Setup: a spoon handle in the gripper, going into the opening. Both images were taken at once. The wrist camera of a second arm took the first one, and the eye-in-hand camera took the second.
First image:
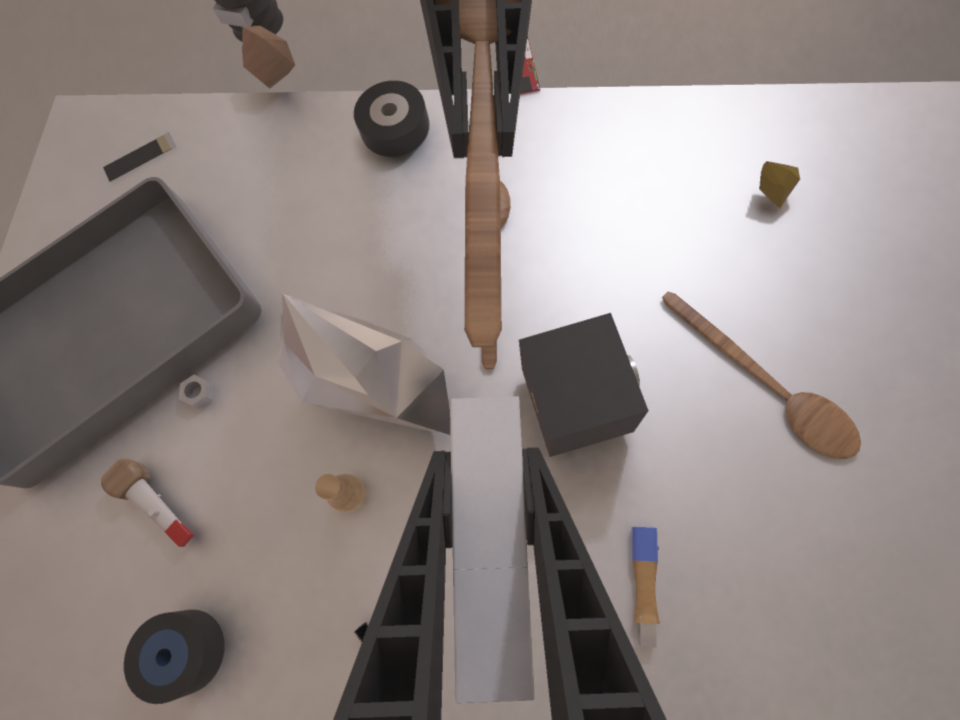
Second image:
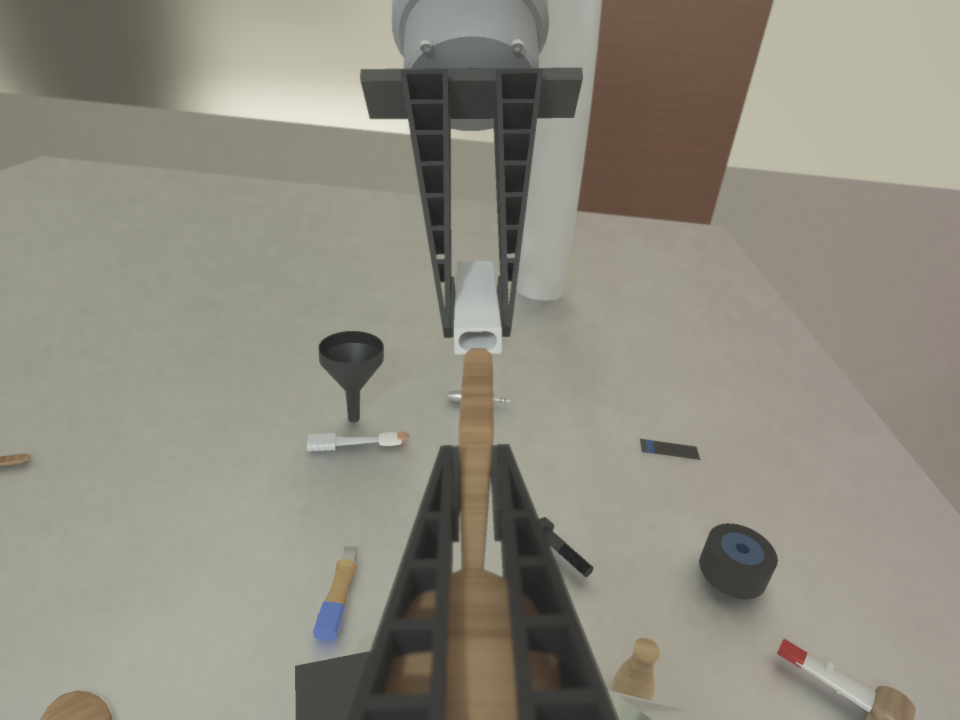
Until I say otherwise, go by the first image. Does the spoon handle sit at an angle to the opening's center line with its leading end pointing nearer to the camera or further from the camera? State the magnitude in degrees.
1° further
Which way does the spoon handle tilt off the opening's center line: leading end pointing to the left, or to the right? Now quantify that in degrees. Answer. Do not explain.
2° left
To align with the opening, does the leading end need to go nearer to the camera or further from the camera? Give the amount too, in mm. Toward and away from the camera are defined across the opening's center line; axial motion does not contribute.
3 mm further
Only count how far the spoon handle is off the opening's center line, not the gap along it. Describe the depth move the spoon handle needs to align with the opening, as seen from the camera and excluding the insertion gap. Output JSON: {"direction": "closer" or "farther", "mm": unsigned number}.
{"direction": "farther", "mm": 3}
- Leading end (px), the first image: (483, 346)
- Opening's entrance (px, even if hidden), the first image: (484, 402)
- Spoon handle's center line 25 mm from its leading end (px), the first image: (482, 248)
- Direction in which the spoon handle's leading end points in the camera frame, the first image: [0.00, 0.96, -0.28]
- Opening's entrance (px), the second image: (477, 340)
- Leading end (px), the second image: (478, 350)
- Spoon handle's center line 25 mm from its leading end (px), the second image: (477, 393)
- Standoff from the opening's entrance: 12 mm
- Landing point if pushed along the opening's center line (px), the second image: (477, 331)
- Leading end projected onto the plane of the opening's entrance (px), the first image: (484, 399)
